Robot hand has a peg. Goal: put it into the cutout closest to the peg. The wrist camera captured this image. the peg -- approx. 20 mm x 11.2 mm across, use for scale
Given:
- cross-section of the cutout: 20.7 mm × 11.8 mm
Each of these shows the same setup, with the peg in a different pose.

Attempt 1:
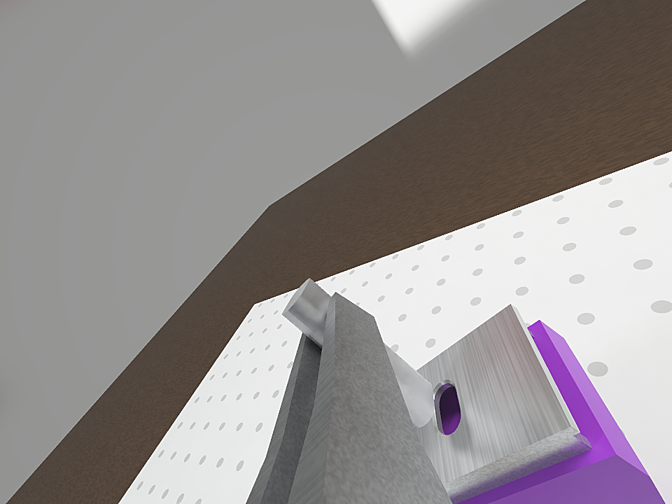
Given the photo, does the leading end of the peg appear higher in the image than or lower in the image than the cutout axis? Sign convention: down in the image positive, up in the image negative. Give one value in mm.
3
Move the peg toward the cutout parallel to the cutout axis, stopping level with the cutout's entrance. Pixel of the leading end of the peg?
(439, 414)

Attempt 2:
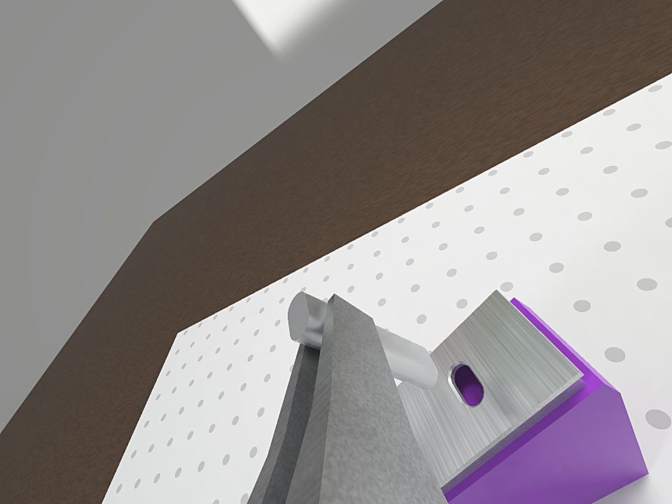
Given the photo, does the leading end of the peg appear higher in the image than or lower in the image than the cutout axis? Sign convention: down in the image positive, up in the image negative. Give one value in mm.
0
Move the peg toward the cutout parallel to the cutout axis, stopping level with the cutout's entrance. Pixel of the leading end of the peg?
(465, 384)

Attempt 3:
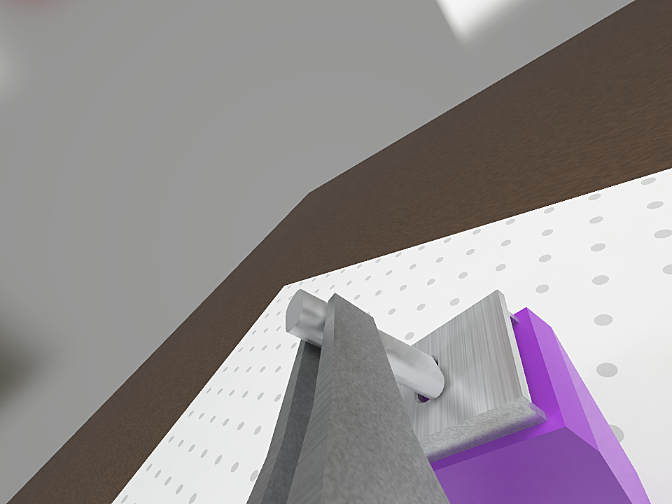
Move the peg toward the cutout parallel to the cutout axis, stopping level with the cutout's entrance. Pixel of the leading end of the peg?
(434, 379)

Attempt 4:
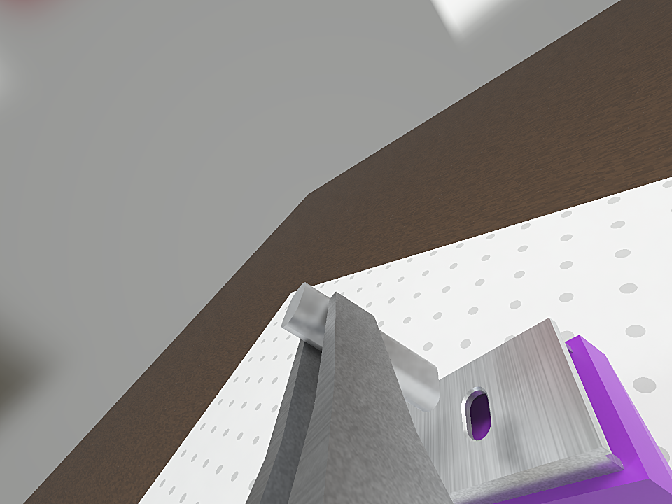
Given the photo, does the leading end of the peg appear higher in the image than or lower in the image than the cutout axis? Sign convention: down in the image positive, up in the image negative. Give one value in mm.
2
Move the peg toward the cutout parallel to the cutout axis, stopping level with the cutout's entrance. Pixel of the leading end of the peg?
(469, 414)

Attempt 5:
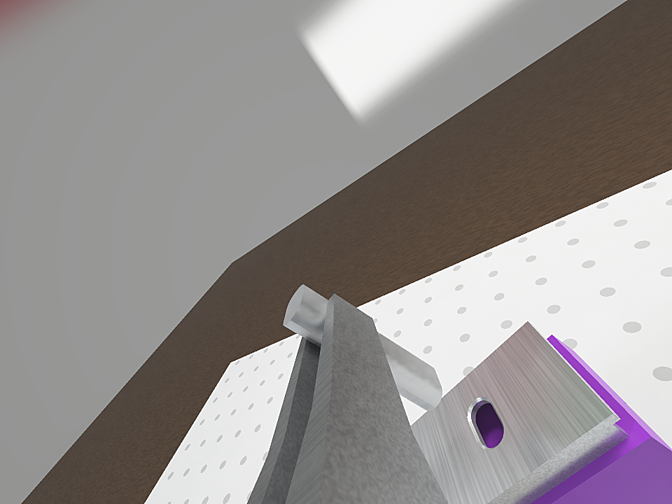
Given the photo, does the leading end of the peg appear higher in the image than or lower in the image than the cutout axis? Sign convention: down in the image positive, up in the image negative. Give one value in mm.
0
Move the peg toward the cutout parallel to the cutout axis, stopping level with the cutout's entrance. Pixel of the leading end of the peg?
(484, 421)

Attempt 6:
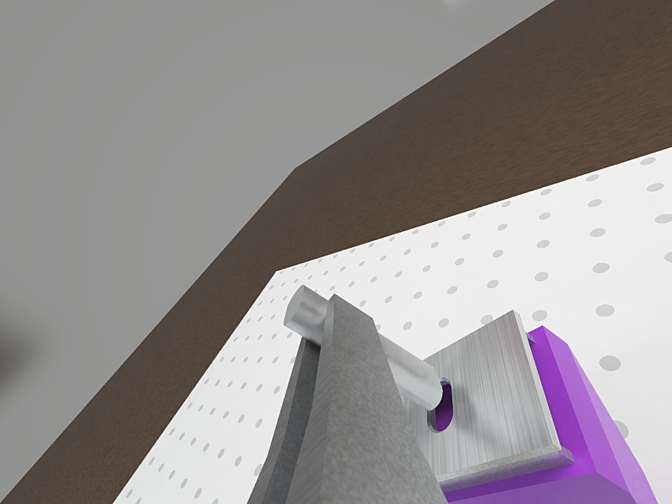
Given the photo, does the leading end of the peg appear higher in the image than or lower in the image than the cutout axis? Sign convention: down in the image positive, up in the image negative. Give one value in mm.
-3
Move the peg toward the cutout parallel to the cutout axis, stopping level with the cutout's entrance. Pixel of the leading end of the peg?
(444, 397)

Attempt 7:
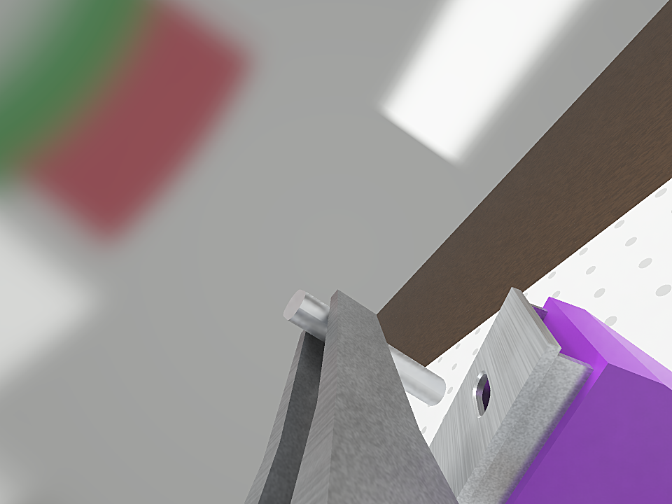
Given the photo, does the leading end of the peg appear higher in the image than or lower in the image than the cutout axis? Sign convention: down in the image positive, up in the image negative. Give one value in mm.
6
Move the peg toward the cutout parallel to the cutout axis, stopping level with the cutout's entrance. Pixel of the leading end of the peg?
(484, 411)

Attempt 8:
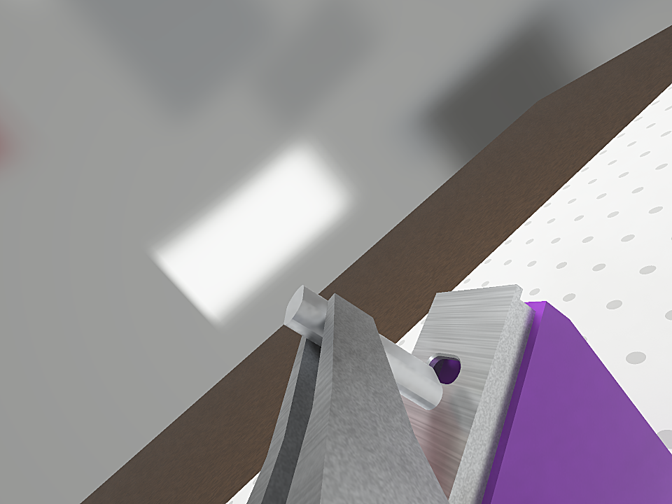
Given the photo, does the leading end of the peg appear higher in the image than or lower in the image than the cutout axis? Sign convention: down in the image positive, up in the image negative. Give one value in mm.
9
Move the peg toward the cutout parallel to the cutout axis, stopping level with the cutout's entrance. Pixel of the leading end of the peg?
(445, 398)
